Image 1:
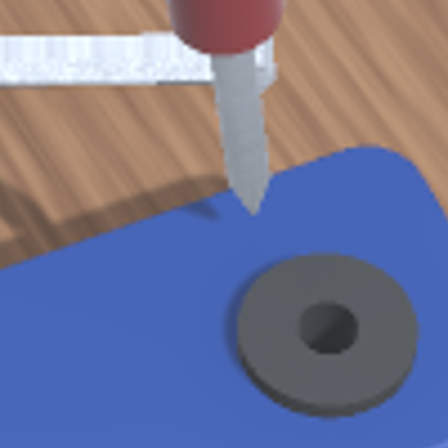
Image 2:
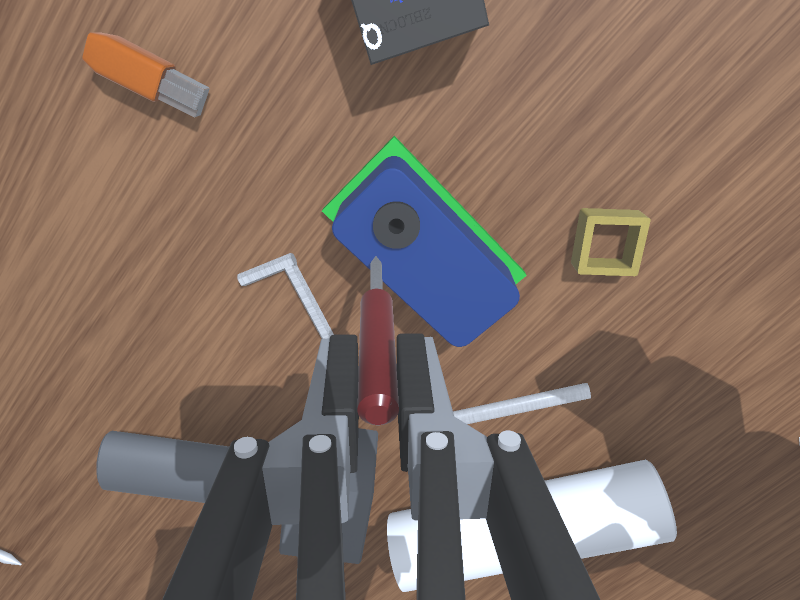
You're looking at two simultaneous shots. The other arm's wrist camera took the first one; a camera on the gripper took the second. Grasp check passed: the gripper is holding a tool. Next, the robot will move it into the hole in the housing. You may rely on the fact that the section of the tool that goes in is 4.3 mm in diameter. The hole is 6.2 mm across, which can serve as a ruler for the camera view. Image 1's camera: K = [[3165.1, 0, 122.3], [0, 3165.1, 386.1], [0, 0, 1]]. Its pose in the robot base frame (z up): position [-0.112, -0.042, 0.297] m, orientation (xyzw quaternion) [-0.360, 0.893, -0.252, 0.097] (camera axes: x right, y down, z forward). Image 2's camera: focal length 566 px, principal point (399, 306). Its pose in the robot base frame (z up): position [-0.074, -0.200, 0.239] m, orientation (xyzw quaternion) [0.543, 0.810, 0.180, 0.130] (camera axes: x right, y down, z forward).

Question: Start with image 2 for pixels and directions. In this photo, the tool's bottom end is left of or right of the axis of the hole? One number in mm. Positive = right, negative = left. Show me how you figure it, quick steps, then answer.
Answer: Tip at (375, 256), hole at (396, 226)
Gap along the axis ≈ 3.8 mm
Pushed straight in, it lands at (376, 253)
Its miss has a component of 16.9 px left
Scale that way ≈ 2.61 px/mm
Offset = 16.9 / 2.61 = 6.5 mm
Answer: -6.5
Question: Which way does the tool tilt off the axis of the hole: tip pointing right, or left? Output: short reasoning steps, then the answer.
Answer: Tip at (375, 256)
50 mm back along its center line: (377, 330)
If it were straight, that would be at (367, 315)
The difference has a component of 11.3 px right
At about 3.28 px/mm, that's 11.3 / 3.28 = 3.4 mm
Its back end leans asin(3.4 / 50) = 4° that way, so its tip points left
Answer: left
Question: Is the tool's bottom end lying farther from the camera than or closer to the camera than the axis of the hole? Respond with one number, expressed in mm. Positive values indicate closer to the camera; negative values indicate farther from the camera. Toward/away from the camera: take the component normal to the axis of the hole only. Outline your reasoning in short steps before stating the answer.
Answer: Image 2: tip at (375, 256), hole at (396, 226)
Image 1: tip at (253, 212), hole at (328, 328)
Let g be the gap along the axis, d the offset away from image 2's camera, and s the offset to the right in image 2
s ≈ -6.5 mm
In image 2 it looks 12.1 mm out along the axis: 0.3 g + 0.95 d + 0.05 s = 12.1
In image 1 it looks 10.7 mm out along the axis: 0.54 g + 0.3 d - 0.79 s = 10.7
Solving: g = 3.7 mm, d = 11.9 mm
Answer: -11.9
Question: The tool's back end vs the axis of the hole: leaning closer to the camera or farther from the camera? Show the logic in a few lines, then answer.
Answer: If it were straight, the tool would be seen about 21° from end-on
It's seen about 27° from end-on
Its back end leans 27 - 21 = 6° farther from the camera, so its tip points closer to the camera
Answer: farther
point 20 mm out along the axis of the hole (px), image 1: (341, 214)
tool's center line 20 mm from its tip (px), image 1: (237, 95)
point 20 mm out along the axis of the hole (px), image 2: (395, 243)
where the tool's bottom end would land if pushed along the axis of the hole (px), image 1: (252, 233)
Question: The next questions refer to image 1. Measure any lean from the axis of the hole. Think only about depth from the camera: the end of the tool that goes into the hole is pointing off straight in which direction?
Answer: Away from the camera
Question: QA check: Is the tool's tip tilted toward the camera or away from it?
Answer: The tip is tilted 2° away from the camera.
